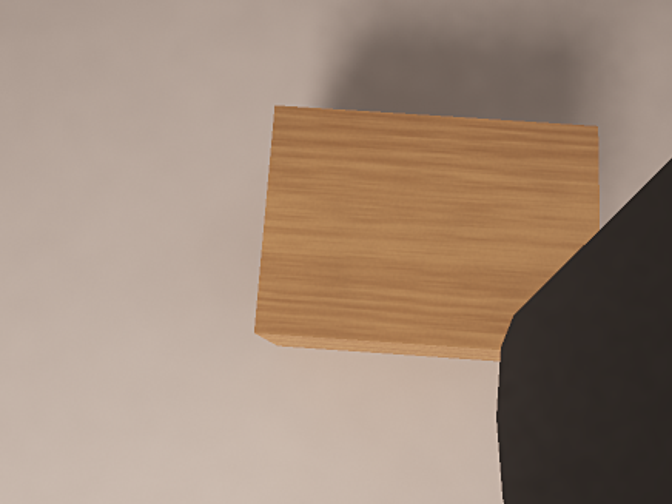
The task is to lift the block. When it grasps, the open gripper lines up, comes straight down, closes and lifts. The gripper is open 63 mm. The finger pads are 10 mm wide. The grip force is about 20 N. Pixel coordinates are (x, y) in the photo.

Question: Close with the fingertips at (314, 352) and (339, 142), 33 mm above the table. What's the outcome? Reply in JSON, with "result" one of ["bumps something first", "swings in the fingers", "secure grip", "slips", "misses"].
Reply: {"result": "secure grip"}
